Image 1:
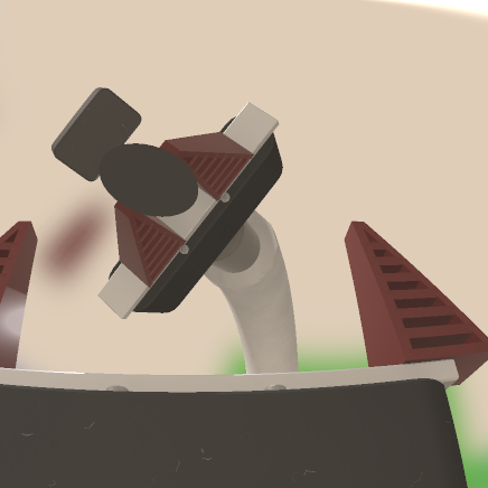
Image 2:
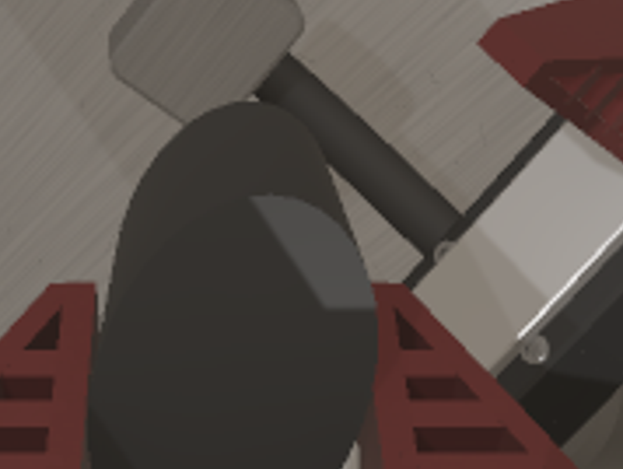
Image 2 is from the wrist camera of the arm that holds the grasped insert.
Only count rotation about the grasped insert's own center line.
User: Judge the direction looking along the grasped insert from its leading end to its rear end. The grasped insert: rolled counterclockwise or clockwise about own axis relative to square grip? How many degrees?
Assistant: 17 deg counterclockwise

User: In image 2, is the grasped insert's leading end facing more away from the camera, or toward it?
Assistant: Away

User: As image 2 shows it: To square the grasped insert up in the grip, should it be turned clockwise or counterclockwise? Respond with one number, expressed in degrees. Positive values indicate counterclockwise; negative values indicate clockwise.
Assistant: 17

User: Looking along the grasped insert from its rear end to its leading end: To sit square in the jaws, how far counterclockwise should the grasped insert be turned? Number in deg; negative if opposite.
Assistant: 17

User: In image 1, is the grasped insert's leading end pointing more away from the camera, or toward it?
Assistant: Toward

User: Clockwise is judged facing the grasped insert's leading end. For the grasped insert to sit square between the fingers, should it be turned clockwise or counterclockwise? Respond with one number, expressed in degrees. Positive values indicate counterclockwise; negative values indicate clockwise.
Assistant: -17
